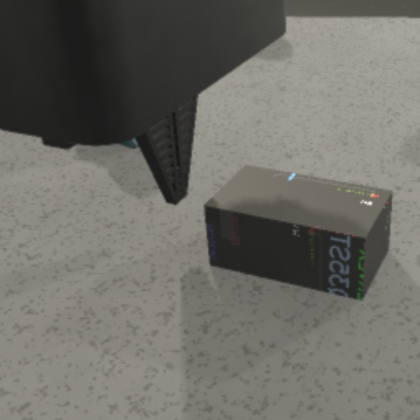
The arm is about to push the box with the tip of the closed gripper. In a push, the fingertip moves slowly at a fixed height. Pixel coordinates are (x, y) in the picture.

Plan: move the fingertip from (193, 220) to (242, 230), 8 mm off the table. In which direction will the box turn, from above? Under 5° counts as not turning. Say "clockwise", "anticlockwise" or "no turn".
no turn

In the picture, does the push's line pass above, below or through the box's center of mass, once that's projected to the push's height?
Through it

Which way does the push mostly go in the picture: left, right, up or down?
right
